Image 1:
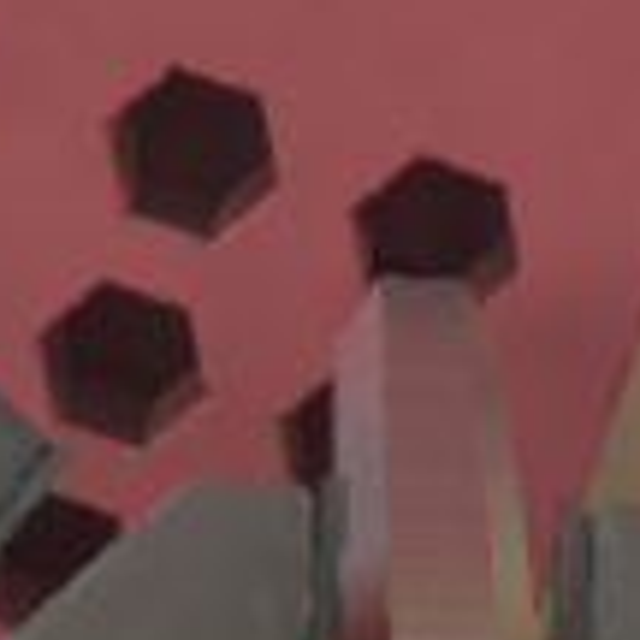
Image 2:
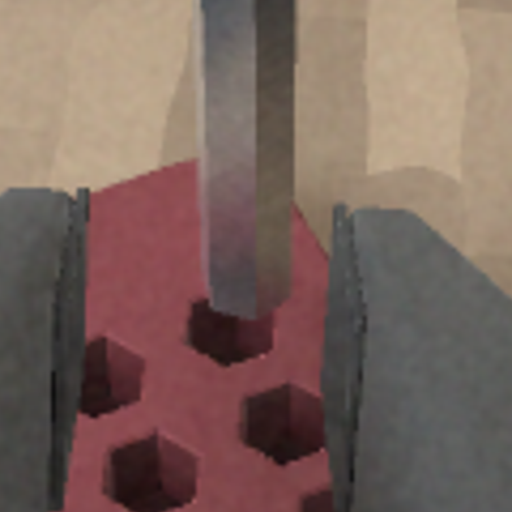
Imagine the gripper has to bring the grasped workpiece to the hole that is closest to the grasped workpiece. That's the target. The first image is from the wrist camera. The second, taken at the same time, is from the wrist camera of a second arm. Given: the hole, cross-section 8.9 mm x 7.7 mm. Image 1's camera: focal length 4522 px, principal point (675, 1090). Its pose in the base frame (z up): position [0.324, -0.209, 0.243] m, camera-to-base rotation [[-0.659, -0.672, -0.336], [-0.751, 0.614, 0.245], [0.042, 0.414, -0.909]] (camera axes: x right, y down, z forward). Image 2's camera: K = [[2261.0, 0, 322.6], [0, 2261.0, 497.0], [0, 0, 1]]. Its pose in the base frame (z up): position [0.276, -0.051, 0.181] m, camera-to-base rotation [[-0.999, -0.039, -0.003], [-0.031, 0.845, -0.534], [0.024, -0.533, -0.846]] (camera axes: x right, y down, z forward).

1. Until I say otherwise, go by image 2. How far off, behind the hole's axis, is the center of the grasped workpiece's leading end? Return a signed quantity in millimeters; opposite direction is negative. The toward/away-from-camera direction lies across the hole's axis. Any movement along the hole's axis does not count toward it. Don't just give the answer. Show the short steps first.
Image 2: tip at (246, 288), hole at (231, 324)
Image 1: tip at (418, 347), hole at (437, 244)
Let g be the gap along the axis, d the offset away from image 2's camera, and s the offset to the right in image 2
s ≈ 1.4 mm
In image 2 it looks 3.0 mm out along the axis: 0.6 g + 0.8 d = 3.0
In image 1 it looks 4.9 mm out along the axis: 0.24 g - 0.72 d + 0.66 s = 4.9
Solving: g = 8.6 mm, d = -2.7 mm
Answer: -2.7
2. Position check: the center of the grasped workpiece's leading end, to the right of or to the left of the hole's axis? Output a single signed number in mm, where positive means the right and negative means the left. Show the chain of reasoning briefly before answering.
Tip at (246, 288), hole at (231, 324)
Gap along the axis ≈ 8.7 mm
Pushed straight in, it lands at (247, 349)
Its miss has a component of 15.8 px to the right
Scale that way ≈ 11.31 px/mm
Offset = 15.8 / 11.31 = 1.4 mm
Answer: 1.4
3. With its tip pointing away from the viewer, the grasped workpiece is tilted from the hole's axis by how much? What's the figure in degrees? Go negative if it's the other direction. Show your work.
If it were straight, the grasped workpiece would be seen about 37° from end-on
It's seen about 40° from end-on
Its tail end leans 40 - 37 = 3° away from the viewer, so its tip points toward the viewer
Answer: -3
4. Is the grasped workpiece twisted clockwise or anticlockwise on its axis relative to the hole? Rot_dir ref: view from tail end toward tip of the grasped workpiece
Anticlockwise
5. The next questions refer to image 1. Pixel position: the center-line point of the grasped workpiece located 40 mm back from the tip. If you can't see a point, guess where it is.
(432, 584)
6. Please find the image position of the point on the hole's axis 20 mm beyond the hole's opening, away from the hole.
(434, 350)
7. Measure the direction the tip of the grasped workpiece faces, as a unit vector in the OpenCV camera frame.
[-0.07, -0.39, 0.92]
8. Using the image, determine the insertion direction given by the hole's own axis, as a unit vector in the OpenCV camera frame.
[-0.04, -0.41, 0.91]
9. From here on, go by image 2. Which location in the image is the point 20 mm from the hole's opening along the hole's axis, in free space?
(228, 177)
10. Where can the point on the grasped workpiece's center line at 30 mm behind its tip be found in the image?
(244, 29)
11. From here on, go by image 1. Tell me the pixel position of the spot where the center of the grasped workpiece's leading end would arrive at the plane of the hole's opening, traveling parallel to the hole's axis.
(420, 300)
